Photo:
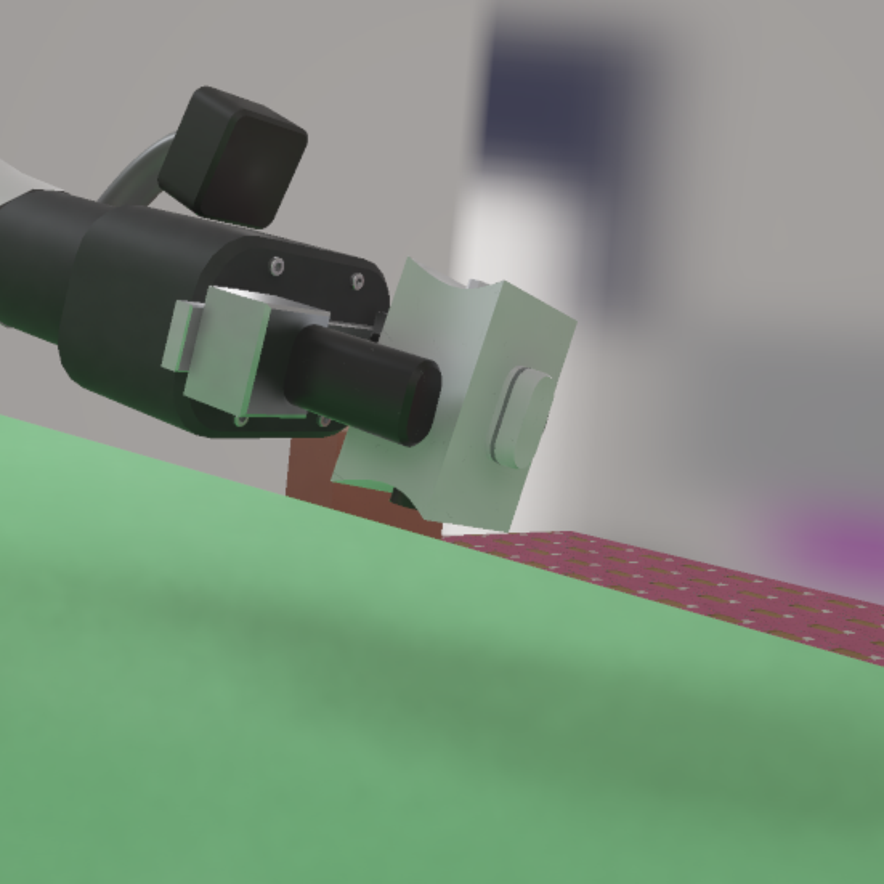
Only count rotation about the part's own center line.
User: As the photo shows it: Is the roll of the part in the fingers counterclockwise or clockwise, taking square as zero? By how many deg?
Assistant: Clockwise, 9 degrees
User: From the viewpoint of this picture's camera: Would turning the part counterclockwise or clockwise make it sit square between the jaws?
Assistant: Counterclockwise
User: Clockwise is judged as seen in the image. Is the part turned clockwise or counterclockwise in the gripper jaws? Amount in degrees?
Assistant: Clockwise, 9 degrees
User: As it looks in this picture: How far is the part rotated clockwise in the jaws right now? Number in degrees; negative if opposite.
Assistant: 9
